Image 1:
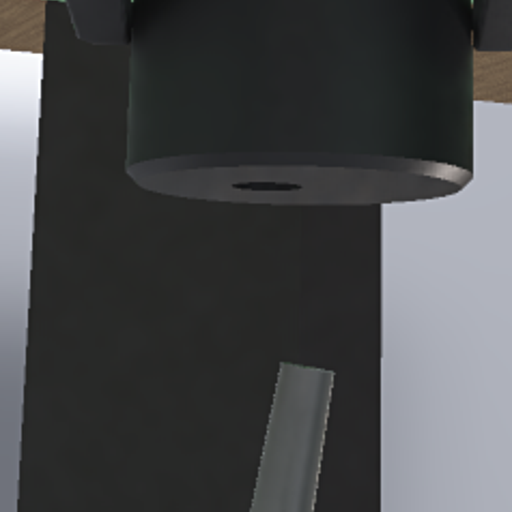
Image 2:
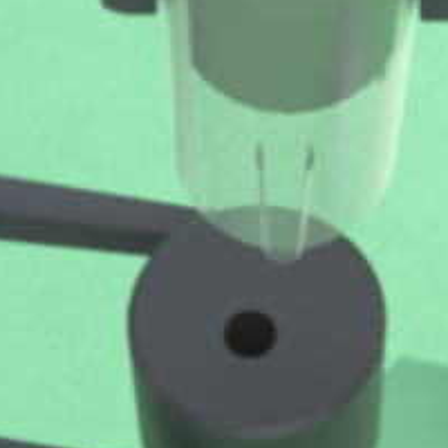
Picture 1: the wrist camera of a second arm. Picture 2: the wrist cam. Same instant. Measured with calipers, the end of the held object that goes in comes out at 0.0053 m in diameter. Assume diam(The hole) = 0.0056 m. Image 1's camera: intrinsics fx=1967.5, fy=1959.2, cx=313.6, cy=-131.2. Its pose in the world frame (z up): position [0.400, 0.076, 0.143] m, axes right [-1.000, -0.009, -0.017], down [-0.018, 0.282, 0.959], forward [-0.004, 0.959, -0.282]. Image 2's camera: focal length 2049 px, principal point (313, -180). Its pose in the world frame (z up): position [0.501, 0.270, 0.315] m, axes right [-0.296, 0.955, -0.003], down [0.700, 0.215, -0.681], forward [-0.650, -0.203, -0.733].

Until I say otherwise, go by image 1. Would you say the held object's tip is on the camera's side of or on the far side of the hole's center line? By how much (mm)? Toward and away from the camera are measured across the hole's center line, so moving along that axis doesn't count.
2.5 mm to the far side
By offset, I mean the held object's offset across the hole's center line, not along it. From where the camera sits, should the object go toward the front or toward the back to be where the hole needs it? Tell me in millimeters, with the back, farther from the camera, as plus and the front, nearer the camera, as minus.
-2.5 mm
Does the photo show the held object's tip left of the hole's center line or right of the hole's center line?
right
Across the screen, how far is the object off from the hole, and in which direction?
3.5 mm to the right
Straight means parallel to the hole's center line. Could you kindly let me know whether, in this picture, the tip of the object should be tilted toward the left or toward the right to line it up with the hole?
The tip should be tilted toward the left.
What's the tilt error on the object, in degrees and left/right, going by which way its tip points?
9° right
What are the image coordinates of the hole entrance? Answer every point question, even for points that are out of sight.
(266, 186)
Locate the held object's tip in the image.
(307, 367)
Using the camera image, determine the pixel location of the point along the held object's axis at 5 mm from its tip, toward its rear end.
(296, 432)
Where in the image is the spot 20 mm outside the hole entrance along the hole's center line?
(261, 449)
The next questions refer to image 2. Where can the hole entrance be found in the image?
(250, 334)
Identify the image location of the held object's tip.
(282, 242)
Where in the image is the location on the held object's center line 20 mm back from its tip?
(284, 162)
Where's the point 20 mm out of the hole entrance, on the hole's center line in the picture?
(246, 231)
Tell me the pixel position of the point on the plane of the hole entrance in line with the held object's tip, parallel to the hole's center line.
(283, 312)
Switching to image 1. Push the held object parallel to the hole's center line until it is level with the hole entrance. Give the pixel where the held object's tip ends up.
(310, 191)
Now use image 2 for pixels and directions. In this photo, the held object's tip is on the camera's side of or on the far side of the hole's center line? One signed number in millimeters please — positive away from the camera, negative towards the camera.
2.4
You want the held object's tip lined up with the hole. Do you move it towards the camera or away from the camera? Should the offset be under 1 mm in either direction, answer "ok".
towards
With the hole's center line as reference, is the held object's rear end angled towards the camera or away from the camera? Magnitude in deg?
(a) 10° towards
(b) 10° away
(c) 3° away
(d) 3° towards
a
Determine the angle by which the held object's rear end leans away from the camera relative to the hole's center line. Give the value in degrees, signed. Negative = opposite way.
-10
